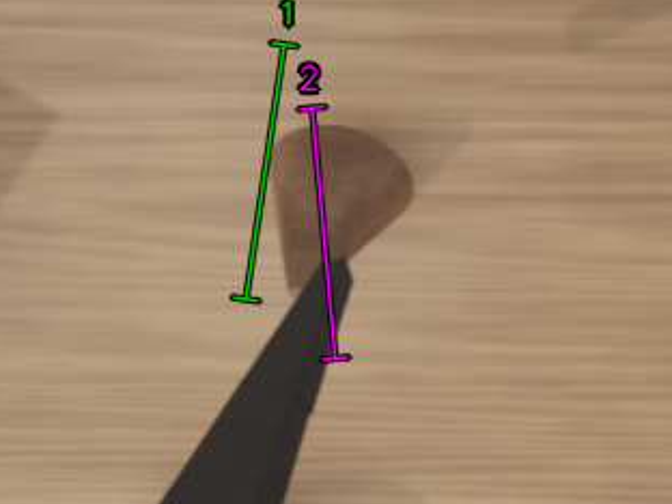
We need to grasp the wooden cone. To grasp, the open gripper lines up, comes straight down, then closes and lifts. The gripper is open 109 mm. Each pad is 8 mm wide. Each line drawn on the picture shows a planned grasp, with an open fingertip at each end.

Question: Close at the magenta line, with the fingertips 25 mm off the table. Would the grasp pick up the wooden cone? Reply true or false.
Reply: true
